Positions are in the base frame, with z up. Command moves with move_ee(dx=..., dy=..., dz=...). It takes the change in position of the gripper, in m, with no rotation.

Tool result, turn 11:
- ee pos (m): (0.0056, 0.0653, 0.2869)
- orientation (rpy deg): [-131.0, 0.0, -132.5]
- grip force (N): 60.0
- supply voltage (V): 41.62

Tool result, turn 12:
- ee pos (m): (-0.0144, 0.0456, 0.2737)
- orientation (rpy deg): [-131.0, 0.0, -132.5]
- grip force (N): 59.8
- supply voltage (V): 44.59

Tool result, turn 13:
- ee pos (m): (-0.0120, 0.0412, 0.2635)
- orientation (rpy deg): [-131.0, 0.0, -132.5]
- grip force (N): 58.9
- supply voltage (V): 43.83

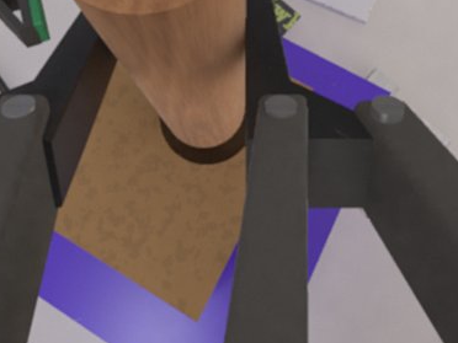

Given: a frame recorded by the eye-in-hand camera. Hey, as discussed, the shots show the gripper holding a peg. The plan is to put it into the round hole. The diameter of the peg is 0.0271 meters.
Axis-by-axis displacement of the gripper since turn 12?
(0.0024, -0.0044, -0.0102)

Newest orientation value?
[-131.0, 0.0, -132.5]
